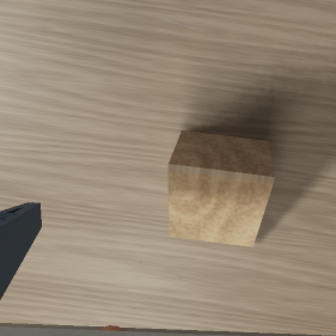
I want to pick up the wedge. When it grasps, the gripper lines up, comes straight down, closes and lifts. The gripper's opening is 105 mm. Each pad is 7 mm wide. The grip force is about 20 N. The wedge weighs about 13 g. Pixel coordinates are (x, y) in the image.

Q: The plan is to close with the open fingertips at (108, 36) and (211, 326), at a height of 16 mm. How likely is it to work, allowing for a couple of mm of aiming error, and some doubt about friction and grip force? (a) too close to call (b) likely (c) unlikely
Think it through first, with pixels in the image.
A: Way in: clear.
The fingers overlap it by 7 mm from their tips.
They meet a corner or a slope.
That's too steep for friction to hold.
Answer: c
